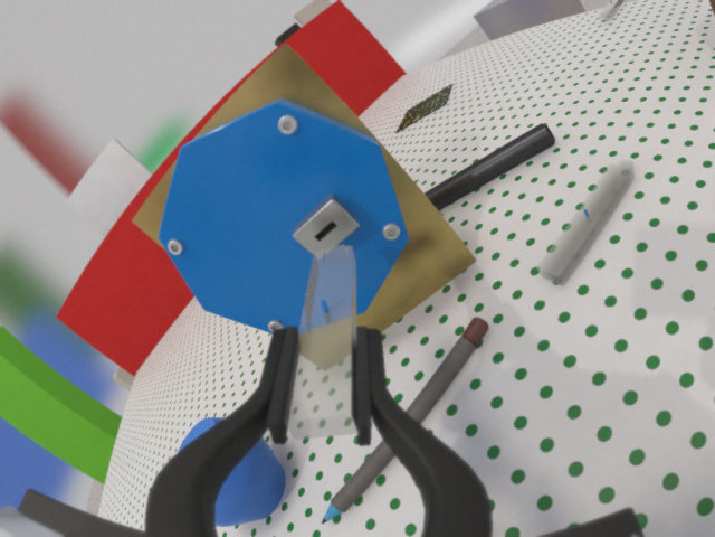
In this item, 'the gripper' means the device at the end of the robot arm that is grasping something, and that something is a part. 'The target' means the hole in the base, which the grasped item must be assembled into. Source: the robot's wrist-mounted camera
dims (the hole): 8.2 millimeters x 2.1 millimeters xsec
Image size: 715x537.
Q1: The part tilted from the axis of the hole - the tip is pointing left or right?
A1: right
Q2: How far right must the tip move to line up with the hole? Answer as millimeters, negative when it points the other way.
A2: -3.3
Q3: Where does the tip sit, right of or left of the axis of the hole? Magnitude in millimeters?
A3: right, 3.3 mm
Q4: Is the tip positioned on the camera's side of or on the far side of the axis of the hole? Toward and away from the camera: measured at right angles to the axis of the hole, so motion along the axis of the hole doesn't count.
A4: far side
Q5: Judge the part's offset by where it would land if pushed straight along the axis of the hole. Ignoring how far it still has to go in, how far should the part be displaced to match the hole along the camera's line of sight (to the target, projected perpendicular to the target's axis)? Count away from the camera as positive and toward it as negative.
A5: -2.7 mm
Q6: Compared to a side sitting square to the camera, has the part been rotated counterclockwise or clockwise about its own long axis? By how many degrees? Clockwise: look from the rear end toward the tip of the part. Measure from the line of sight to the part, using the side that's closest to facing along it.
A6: counterclockwise, 18°
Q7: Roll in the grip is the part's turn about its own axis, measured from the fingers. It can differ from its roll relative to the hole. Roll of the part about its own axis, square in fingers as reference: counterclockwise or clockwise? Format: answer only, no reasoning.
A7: counterclockwise
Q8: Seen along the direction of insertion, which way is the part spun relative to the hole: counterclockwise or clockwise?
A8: It's spun clockwise.
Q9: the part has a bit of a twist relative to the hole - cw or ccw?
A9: cw
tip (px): (336, 247)
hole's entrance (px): (325, 231)
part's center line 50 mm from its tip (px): (327, 350)
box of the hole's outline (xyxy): [315, 222, 336, 240]
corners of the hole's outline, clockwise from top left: (315, 236), (332, 222), (336, 225), (319, 240)
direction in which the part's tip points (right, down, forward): [-0.01, -0.50, 0.87]
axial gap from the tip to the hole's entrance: 7.6 mm
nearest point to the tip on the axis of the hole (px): (325, 240)
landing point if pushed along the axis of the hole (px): (335, 237)
